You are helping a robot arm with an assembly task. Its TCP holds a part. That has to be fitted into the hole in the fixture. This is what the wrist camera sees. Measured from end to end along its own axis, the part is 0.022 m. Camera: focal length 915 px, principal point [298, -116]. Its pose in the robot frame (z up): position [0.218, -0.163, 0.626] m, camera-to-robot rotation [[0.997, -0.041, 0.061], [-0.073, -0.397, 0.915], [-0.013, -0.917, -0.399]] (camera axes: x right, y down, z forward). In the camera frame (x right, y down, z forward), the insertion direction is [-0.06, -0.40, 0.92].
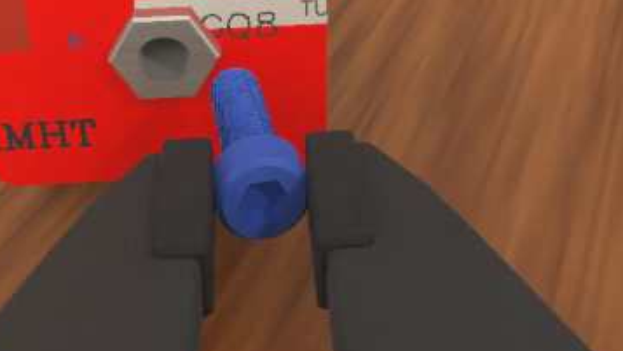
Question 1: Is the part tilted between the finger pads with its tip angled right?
No
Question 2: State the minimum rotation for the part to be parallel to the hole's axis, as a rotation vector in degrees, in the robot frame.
[7, 0, -8]
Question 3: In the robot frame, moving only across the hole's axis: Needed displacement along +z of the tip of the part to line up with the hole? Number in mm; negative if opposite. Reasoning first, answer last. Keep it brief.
Move right ≈ -8.7 mm, along [0.99, -0.01, -0.11]
Move to the far side ≈ 1.2 mm, along [-0.11, 0.00, -0.99]
z: -8.7 × -0.11 + 1.2 × -0.99 = -0.2 mm
Answer: -0.2
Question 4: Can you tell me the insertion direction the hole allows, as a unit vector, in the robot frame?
[0.01, 1.00, 0.00]
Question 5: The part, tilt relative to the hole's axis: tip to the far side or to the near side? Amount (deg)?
7° to the far side
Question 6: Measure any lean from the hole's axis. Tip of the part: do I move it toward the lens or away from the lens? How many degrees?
Toward the lens, 7°
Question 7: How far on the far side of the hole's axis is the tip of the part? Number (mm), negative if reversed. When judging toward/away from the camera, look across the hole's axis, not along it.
-1.2
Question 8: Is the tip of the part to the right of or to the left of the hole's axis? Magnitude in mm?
8.7 mm right
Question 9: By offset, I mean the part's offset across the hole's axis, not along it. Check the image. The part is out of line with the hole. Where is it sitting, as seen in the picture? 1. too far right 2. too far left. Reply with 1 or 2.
1
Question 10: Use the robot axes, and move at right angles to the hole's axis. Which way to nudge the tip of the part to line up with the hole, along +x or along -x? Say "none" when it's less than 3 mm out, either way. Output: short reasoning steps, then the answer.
Move right ≈ -8.7 mm, along [0.99, -0.01, -0.11]
Move to the far side ≈ 1.2 mm, along [-0.11, 0.00, -0.99]
x: -8.7 × 0.99 + 1.2 × -0.11 = -8.7 mm
Answer: -x
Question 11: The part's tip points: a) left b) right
a
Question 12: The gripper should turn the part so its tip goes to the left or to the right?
So the tip goes to the right.
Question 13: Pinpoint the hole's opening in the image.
[164, 60]
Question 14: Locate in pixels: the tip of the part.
[234, 88]
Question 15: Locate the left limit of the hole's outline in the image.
[137, 59]
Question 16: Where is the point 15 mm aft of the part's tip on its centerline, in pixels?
[253, 160]
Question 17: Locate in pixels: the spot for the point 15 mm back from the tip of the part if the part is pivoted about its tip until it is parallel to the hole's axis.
[234, 175]
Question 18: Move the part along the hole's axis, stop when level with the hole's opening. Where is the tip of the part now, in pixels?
[234, 54]
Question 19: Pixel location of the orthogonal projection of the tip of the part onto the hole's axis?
[160, 94]
